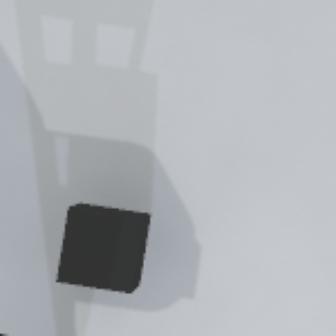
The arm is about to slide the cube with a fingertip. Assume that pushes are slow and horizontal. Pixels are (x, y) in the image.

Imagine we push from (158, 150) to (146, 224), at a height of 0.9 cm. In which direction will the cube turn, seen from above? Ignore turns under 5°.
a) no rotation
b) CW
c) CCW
b
